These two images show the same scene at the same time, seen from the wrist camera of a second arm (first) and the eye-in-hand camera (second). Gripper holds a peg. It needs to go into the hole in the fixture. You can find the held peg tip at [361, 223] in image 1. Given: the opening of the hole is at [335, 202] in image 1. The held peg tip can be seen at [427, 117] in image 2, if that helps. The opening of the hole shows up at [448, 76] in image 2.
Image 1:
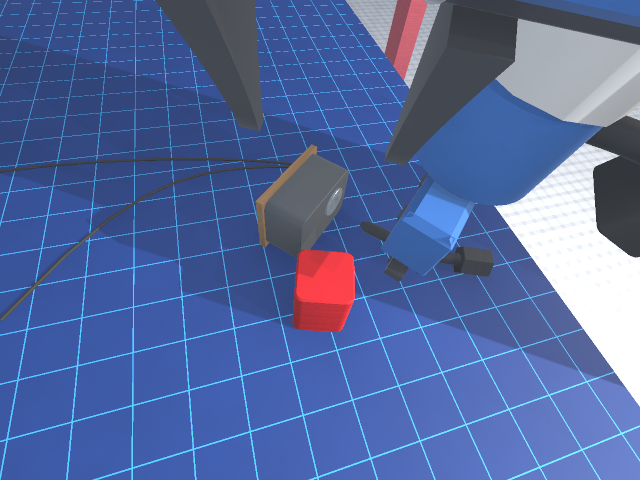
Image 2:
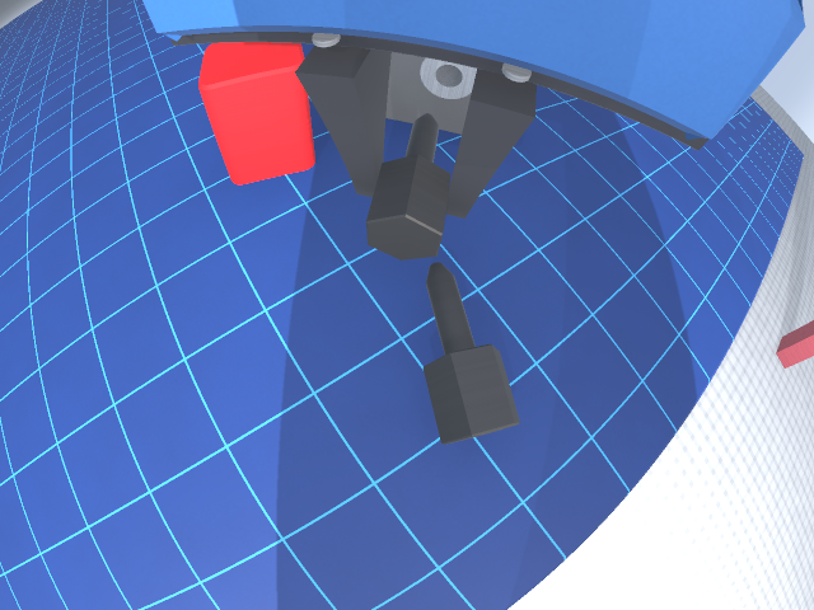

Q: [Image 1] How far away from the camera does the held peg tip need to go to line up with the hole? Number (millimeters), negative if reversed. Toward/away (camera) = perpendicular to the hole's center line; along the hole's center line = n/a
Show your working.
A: Image 1: tip at [361, 223], hole at [335, 202]
Image 2: tip at [427, 117], hole at [448, 76]
Let g be the gap along the axis, d the offset away from image 1's camera, and s the offset downward in image 1
s ≈ 5.3 mm
In image 1 it looks 24.8 mm out along the axis: 0.97 g + 0.24 d = 24.8
In image 2 it looks -3.1 mm across the axis (right is positive): 0.67 d - 0.74 s = -3.1
Solving: g = 25.3 mm, d = 1.2 mm
Answer: -1.2

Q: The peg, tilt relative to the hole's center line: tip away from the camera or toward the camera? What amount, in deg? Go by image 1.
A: 4° toward

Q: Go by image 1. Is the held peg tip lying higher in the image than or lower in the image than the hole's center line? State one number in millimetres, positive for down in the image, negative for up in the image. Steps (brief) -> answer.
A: Tip at [361, 223], hole at [335, 202]
Gap along the axis ≈ 25.3 mm
Pushed straight in, it lands at [332, 208]
Its miss has a component of 7.0 px down in the image
Scale that way ≈ 1.31 px/mm
Offset = 7.0 / 1.31 = 5.3 mm
Answer: 5.3
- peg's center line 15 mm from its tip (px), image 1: [379, 232]
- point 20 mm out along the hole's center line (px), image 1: [358, 214]
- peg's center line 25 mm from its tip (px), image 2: [417, 166]
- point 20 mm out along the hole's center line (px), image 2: [441, 102]
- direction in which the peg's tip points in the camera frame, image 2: [0.16, -0.91, 0.38]
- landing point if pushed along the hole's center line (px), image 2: [438, 82]
